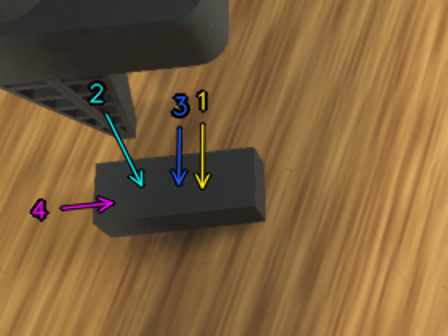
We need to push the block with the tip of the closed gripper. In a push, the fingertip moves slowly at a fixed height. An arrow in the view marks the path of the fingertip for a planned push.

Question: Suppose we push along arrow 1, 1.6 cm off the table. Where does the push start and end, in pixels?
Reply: From (202, 124) to (202, 187)

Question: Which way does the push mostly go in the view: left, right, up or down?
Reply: down

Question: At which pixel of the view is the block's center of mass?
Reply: (181, 192)

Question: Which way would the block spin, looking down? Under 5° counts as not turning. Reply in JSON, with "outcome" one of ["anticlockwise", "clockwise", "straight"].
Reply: {"outcome": "clockwise"}
